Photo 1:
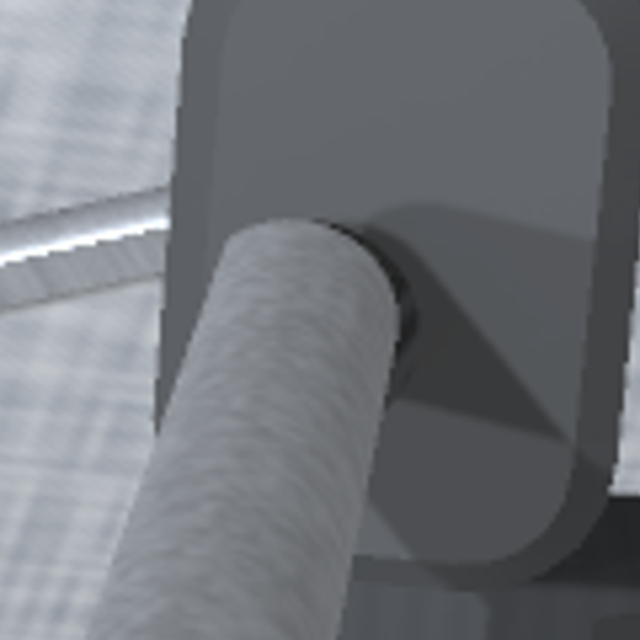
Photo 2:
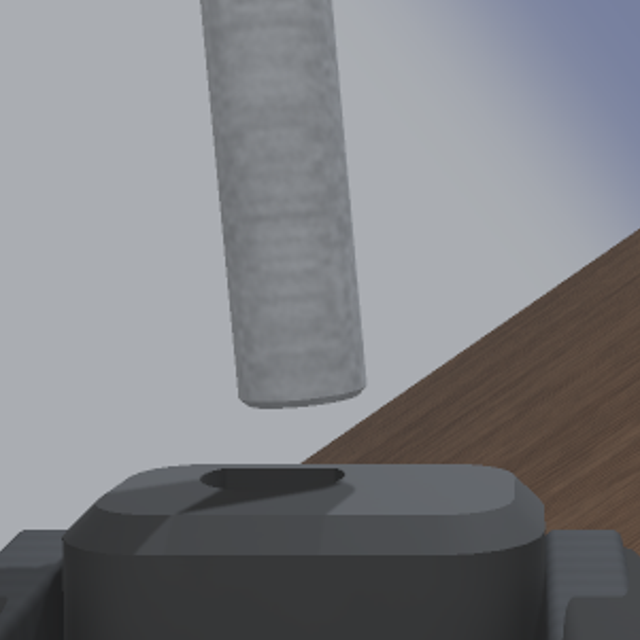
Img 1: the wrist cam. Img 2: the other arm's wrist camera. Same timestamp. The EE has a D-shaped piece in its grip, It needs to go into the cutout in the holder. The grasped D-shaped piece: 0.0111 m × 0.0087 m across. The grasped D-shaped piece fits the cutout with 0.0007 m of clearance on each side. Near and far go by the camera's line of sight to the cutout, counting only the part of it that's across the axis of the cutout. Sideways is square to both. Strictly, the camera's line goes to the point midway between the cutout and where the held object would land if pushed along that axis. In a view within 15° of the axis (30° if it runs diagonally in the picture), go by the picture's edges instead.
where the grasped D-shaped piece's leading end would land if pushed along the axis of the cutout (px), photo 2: (304, 475)
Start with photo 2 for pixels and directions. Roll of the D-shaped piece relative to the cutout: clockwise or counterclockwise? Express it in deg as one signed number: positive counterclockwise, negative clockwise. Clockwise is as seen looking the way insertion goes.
7
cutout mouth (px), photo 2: (273, 476)
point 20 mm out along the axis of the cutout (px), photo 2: (270, 247)
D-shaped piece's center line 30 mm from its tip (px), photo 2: (271, 53)
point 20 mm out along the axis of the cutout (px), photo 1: (266, 441)
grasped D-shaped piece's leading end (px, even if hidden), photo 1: (293, 315)
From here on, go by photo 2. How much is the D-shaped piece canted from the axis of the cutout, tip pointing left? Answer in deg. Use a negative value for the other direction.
-5
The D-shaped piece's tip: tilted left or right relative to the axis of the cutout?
right
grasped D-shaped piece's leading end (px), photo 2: (303, 399)
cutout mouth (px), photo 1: (305, 331)
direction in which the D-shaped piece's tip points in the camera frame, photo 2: [0.08, 0.99, 0.07]
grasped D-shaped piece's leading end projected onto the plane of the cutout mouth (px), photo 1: (306, 282)
